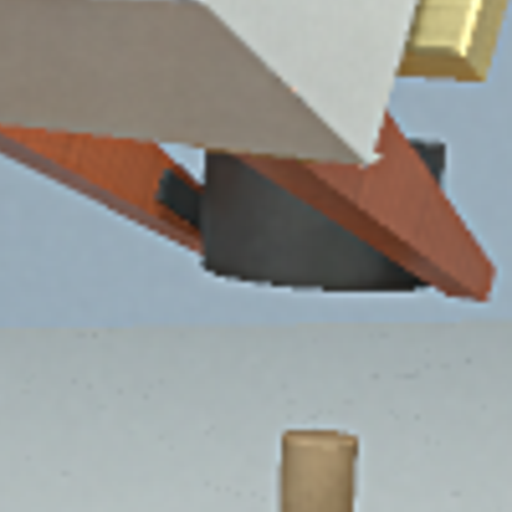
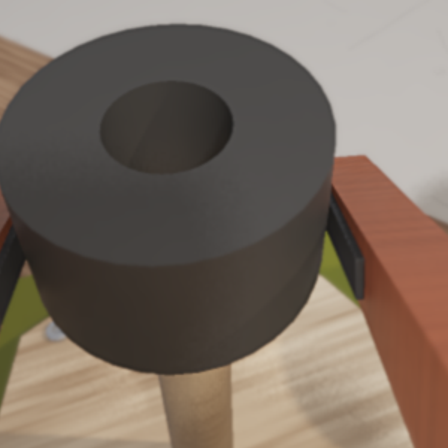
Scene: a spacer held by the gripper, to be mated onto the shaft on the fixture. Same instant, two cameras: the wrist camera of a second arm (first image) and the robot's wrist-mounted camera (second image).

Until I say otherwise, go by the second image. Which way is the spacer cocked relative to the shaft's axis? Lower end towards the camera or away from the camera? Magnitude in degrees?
0 degrees
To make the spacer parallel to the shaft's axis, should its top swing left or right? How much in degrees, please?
0 degrees
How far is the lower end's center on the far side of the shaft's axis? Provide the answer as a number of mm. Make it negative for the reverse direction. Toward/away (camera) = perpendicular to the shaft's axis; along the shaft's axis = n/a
-2.9
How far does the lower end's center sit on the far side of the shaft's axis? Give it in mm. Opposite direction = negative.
-2.9
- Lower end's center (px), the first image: [319, 274]
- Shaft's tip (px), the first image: [320, 437]
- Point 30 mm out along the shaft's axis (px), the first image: [330, 251]
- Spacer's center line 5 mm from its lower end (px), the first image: [320, 242]
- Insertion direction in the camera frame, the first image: [-0.08, 0.94, 0.32]
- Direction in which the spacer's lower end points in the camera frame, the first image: [-0.08, 0.94, 0.32]
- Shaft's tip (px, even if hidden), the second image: [190, 328]
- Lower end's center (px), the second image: [179, 242]
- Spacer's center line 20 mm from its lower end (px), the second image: [167, 132]
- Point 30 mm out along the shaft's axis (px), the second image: [176, 208]
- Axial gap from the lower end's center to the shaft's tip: 26.6 mm
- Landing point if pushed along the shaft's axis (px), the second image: [191, 345]
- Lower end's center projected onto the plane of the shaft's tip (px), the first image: [310, 440]
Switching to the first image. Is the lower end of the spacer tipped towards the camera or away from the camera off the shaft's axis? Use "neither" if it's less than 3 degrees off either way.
neither
